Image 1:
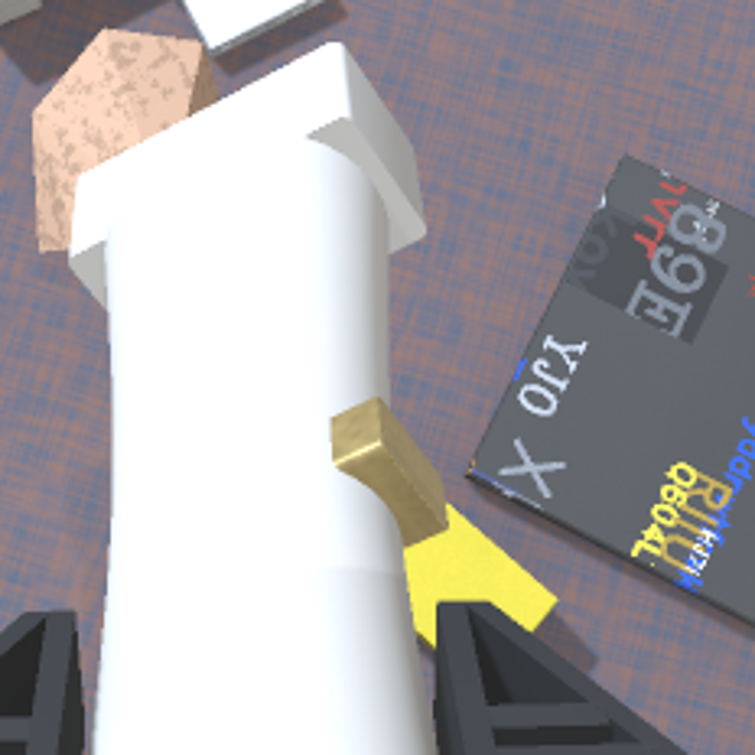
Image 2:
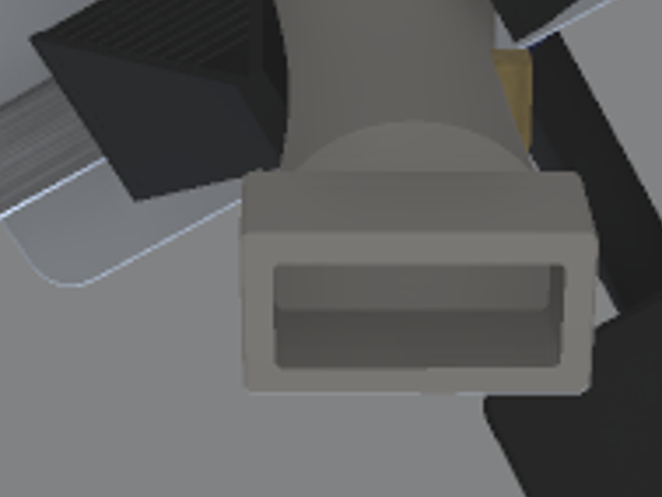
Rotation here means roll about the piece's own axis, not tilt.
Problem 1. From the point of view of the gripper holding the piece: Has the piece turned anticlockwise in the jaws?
yes
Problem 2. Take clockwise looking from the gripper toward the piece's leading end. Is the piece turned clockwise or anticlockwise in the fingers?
anticlockwise
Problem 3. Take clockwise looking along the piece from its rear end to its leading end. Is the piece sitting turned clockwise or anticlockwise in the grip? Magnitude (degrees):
30.3° anticlockwise
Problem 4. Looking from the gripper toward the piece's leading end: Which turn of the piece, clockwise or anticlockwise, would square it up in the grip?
clockwise
